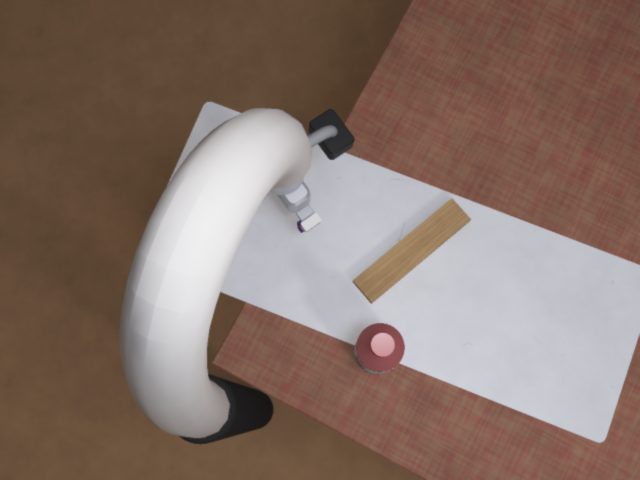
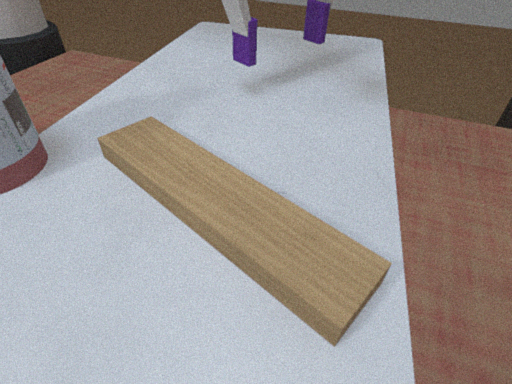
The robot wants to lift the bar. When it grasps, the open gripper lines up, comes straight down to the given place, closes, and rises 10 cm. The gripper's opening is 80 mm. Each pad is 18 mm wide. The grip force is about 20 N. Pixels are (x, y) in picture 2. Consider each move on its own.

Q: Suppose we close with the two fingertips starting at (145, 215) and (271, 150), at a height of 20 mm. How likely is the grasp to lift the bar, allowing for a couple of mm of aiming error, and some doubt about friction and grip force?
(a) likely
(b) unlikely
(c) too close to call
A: b

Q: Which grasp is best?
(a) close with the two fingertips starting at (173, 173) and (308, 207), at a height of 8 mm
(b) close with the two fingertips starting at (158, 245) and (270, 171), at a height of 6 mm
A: (b)

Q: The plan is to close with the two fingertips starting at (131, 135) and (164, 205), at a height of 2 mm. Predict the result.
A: A finger hits the bar on the way in.

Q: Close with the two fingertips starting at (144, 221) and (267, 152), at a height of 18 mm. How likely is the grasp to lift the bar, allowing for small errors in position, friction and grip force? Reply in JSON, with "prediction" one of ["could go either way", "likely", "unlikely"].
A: {"prediction": "unlikely"}
